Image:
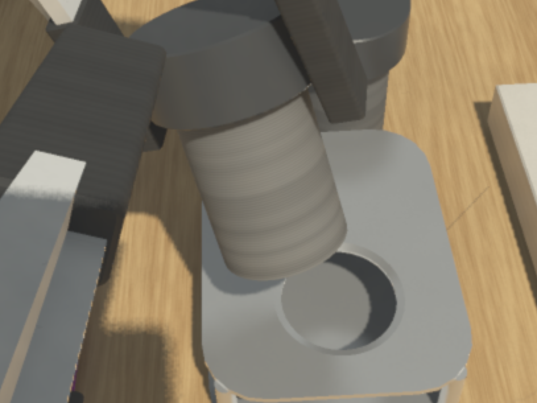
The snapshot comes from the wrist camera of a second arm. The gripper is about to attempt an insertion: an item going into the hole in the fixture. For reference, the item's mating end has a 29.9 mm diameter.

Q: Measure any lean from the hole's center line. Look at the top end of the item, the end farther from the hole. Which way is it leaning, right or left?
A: Left

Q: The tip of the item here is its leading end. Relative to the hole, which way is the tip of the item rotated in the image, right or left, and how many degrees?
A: Right, 16 degrees

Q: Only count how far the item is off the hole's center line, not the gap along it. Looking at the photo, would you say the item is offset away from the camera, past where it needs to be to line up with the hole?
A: No

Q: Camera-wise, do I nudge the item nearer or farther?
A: farther

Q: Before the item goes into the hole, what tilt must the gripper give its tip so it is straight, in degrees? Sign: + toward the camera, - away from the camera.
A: -21°

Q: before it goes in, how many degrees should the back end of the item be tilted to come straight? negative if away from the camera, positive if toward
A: +21°

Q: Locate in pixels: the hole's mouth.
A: (338, 295)

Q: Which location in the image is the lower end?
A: (284, 240)

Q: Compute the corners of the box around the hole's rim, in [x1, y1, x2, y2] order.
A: [281, 248, 397, 348]

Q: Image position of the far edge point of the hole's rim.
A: (338, 248)

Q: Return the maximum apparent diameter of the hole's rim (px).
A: 116 px

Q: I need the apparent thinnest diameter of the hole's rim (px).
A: 99 px

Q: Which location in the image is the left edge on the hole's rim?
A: (281, 293)

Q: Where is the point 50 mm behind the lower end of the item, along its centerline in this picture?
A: (221, 44)

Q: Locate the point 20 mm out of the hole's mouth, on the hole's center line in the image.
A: (341, 251)

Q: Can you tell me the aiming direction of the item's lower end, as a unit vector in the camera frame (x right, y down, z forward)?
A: [0.29, 0.88, 0.38]

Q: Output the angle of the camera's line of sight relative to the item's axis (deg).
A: 59°

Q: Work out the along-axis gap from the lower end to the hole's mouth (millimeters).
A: 29.6 mm

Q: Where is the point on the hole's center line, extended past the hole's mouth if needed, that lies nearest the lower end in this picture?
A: (342, 227)

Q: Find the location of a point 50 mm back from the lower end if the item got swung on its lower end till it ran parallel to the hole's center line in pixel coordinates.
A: (281, 85)

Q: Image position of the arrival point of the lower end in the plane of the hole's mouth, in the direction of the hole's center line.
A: (286, 308)
